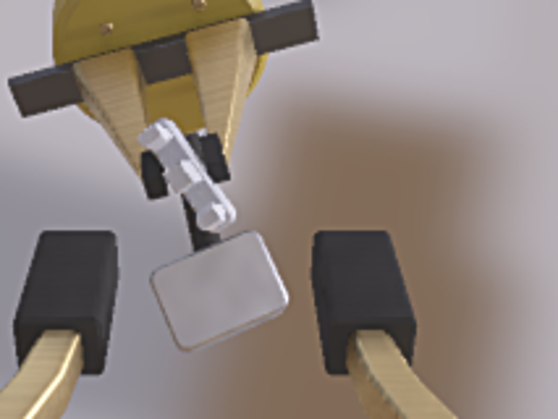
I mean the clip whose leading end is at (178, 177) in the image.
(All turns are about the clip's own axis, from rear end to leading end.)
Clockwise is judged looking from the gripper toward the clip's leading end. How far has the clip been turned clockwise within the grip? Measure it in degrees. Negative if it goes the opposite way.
21

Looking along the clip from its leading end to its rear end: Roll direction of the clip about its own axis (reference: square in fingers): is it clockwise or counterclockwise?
counterclockwise
